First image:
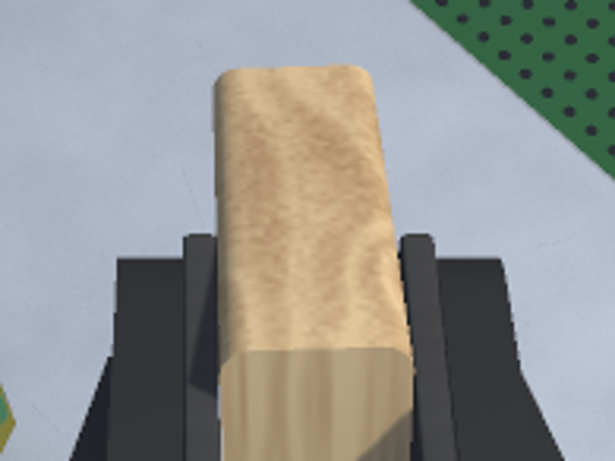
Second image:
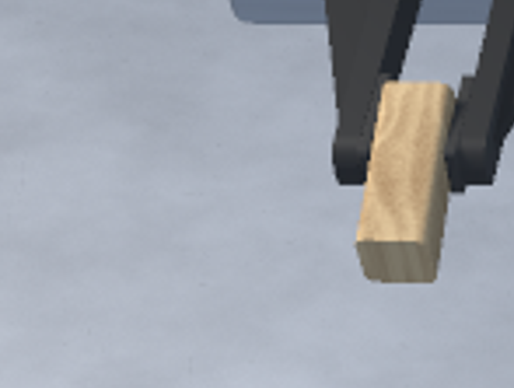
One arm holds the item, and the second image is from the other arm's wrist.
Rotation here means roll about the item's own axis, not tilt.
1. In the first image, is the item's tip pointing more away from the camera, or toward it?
away
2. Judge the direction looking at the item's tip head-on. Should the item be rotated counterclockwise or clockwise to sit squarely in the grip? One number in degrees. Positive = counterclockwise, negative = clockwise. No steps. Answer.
2
